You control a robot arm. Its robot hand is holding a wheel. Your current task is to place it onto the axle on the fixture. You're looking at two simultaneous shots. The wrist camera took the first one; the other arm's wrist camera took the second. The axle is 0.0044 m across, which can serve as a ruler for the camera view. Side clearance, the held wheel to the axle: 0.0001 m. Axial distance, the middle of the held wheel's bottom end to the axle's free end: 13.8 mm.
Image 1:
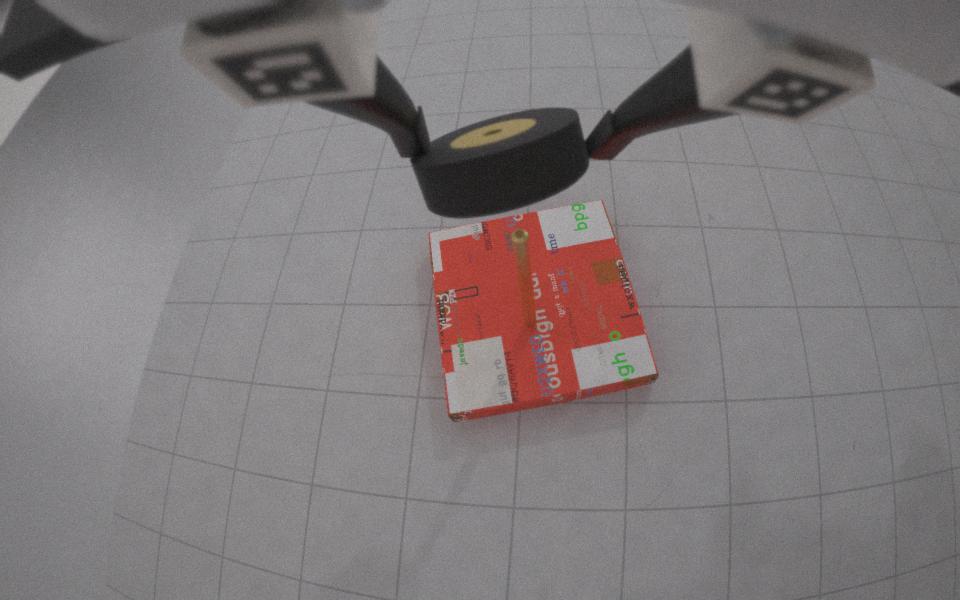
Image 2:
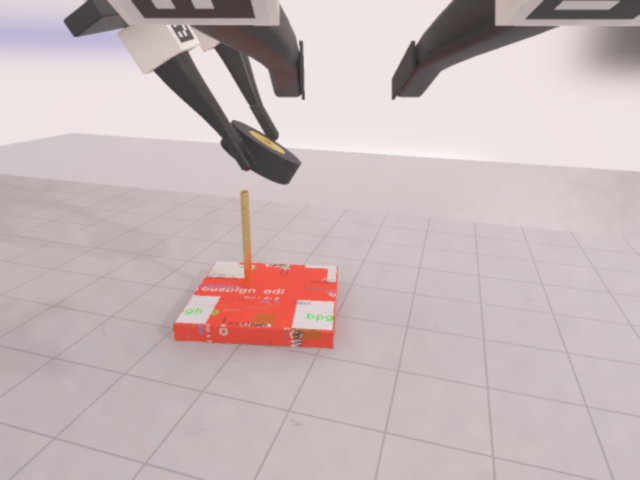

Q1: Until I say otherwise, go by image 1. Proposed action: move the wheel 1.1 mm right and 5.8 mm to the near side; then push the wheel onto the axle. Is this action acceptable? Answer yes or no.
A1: No. Swing the wheel's upper end 7 degrees right and 31 degrees to the near side, pivoting on its bottom. Then make that move, and push it straight on.
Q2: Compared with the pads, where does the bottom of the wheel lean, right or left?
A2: Right
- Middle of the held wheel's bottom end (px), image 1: [507, 182]
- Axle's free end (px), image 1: [519, 234]
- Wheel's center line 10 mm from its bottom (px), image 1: [495, 142]
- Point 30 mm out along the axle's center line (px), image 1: [507, 151]
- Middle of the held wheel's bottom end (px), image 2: [254, 163]
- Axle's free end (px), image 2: [244, 190]
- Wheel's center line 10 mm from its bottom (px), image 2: [264, 146]
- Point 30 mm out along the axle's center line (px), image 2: [241, 130]
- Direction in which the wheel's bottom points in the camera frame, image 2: [-0.54, 0.80, 0.25]
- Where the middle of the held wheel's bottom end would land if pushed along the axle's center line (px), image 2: [255, 190]
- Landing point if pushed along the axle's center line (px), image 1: [512, 216]
